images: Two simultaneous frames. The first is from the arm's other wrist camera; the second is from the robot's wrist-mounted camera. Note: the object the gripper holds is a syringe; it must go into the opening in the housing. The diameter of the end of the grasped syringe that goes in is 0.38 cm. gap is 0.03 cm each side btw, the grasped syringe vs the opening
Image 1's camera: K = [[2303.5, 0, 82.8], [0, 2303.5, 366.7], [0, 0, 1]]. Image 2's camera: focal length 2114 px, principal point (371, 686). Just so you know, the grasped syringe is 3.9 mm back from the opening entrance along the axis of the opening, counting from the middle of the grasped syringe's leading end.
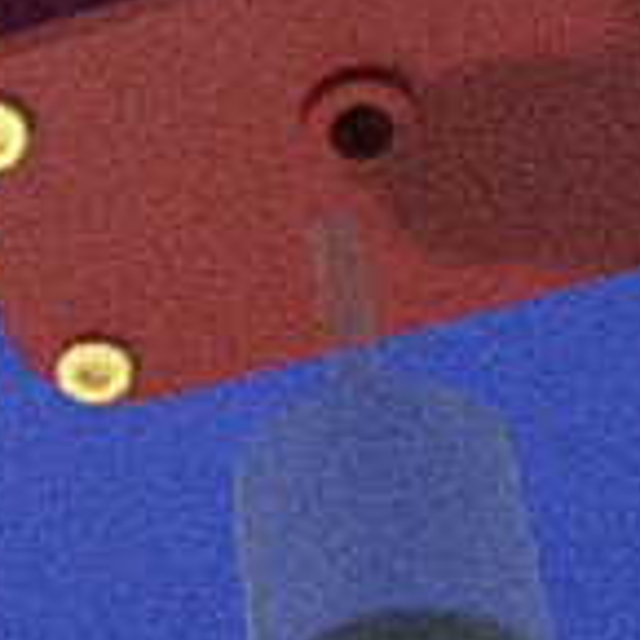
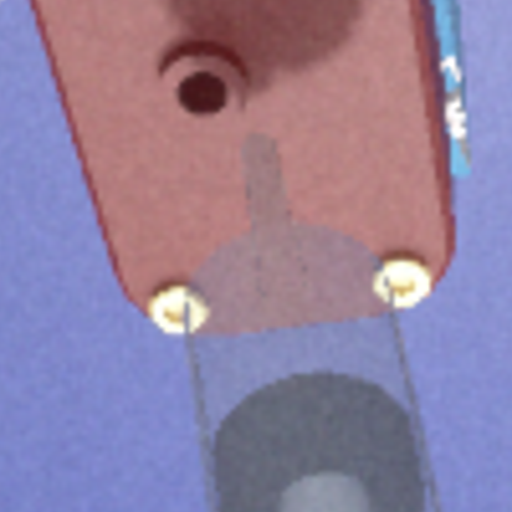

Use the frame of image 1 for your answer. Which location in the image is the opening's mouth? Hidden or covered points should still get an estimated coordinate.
(361, 132)

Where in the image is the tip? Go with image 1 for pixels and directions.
(334, 229)

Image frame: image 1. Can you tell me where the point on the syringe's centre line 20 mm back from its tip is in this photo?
(369, 453)

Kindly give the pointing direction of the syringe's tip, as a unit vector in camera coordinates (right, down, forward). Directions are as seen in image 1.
[-0.03, -0.71, 0.70]

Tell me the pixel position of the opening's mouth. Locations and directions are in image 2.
(202, 94)

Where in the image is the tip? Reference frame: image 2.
(258, 147)

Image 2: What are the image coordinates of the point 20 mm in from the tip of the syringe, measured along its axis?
(285, 297)

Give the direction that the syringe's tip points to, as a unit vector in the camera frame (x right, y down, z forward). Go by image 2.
[-0.14, -0.75, 0.64]

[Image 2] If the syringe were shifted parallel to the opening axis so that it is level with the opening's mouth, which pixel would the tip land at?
(258, 120)

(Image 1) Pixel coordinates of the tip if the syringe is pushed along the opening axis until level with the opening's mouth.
(329, 196)

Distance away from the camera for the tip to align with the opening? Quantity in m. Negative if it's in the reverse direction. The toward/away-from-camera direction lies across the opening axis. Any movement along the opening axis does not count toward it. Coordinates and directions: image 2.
-0.002

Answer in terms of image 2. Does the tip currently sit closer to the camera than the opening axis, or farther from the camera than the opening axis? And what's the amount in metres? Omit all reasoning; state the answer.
0.002 m farther

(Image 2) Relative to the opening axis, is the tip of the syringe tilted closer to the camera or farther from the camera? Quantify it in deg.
1° farther

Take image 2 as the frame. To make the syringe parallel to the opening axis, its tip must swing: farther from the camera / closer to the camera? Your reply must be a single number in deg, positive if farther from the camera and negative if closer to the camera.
-1

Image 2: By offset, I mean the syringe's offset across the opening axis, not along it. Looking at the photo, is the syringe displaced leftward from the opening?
No

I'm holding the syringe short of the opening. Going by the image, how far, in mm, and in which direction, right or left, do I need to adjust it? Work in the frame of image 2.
5 mm, left

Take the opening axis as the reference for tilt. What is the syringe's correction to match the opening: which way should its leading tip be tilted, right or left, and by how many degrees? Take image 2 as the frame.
Right, 7 degrees

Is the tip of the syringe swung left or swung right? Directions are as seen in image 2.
It's swung left.

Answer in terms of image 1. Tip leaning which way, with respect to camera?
Toward the camera.

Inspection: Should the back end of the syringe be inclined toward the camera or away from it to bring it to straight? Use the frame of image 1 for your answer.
The back end should be inclined 7° toward the camera.

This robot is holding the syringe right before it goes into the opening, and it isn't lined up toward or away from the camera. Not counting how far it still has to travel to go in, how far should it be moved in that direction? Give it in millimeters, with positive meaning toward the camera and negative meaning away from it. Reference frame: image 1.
+5 mm
